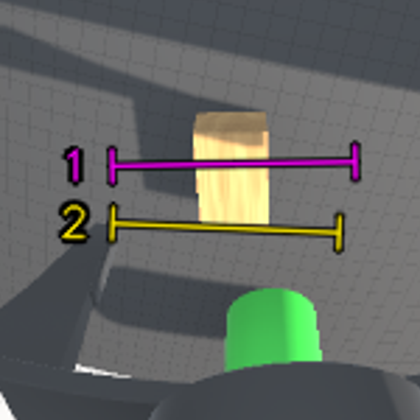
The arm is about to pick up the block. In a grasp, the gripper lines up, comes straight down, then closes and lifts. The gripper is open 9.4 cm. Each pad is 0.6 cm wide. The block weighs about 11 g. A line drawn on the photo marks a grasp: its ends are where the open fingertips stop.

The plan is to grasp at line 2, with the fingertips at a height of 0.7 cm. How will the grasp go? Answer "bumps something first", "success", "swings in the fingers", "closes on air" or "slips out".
closes on air
